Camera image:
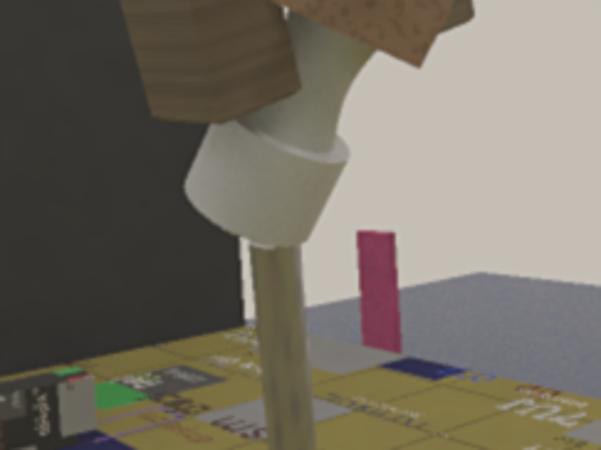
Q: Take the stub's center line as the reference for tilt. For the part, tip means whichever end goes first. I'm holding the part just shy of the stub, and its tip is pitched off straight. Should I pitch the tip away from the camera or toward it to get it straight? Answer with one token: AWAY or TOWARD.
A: TOWARD
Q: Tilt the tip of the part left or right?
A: Right
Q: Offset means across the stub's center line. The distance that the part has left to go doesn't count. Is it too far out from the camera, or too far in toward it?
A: Too far in toward the camera, 13.1 mm.
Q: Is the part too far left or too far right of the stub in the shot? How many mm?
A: Left, 3.6 mm
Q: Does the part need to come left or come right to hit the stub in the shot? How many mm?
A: Right, 3.6 mm
